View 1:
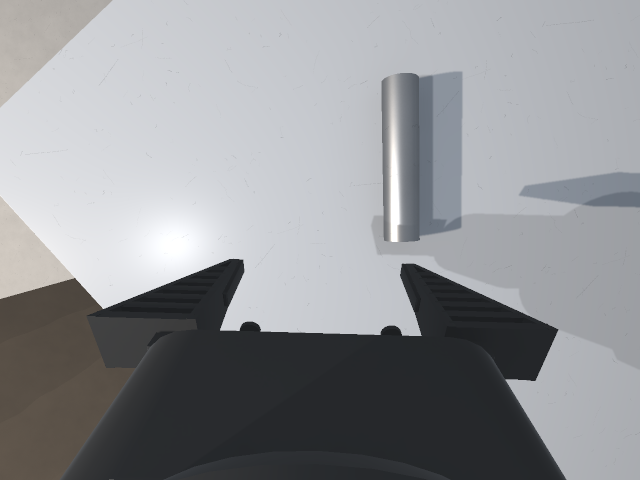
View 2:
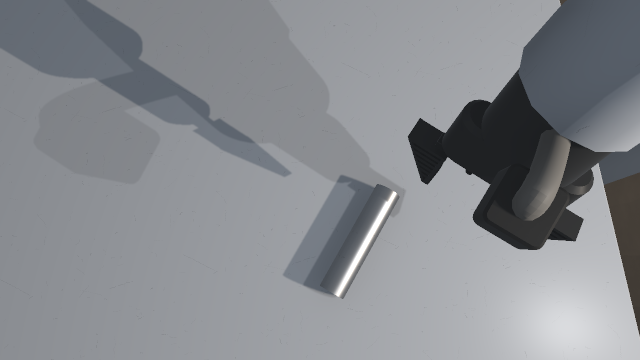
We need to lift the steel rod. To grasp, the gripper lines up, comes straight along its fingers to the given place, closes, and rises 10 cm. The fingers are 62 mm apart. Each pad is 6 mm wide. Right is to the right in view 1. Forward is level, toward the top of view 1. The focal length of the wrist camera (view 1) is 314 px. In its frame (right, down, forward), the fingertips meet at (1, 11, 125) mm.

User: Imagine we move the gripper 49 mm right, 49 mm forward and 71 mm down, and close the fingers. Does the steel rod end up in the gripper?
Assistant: No.

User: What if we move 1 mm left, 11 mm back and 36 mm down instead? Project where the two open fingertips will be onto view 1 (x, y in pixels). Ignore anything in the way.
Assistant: (259, 274) and (380, 277)

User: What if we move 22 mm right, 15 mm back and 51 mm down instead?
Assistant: (306, 275) and (417, 278)

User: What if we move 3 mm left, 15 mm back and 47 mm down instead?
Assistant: (261, 276) and (373, 279)

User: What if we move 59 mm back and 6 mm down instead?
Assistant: (251, 395) and (393, 399)

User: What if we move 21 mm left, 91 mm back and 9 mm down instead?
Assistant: (208, 458) and (344, 463)

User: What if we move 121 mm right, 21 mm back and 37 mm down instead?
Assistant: (497, 292) and (619, 295)

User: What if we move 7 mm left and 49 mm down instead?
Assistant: (254, 249) and (366, 252)
